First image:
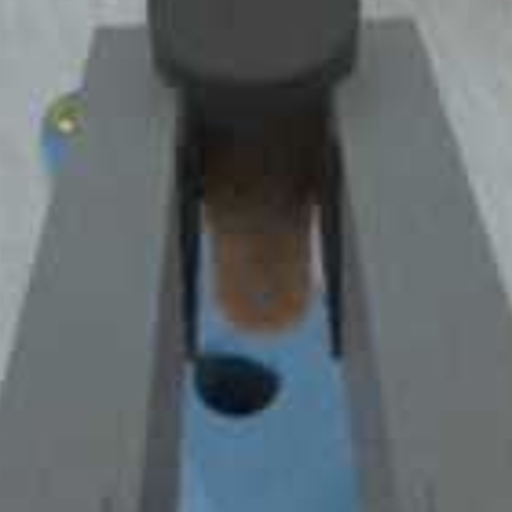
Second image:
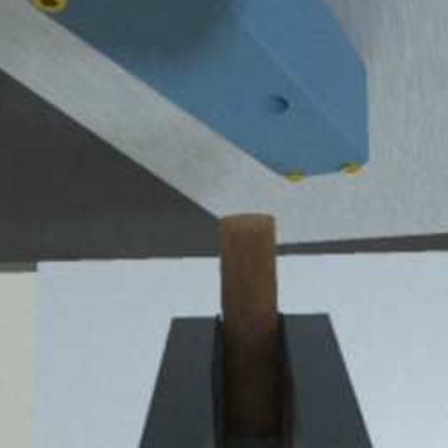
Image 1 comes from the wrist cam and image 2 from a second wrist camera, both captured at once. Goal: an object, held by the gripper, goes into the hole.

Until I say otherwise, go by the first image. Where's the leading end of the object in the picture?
(261, 293)

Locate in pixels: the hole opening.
(236, 374)

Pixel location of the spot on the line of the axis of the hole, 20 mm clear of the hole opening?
(235, 300)

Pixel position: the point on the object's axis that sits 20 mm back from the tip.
(258, 194)

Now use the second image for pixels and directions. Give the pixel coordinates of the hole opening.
(260, 106)

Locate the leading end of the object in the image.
(246, 219)

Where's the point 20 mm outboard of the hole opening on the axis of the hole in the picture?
(261, 200)

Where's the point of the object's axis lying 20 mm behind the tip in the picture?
(249, 317)

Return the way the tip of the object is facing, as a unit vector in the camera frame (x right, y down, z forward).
[-0.02, -1.00, 0.07]

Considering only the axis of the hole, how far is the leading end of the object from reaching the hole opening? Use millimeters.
24 mm

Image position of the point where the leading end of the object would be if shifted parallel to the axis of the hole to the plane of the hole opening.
(246, 104)

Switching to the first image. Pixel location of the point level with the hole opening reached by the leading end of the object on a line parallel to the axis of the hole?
(259, 384)

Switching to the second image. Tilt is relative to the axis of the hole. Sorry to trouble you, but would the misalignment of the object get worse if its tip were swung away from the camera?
No

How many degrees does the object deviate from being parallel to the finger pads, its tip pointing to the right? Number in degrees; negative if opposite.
0

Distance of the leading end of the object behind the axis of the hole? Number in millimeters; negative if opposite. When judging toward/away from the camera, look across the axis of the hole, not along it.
-1

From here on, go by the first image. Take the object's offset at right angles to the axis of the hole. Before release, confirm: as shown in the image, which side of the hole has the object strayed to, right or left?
Right

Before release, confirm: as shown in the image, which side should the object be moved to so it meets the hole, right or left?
Left
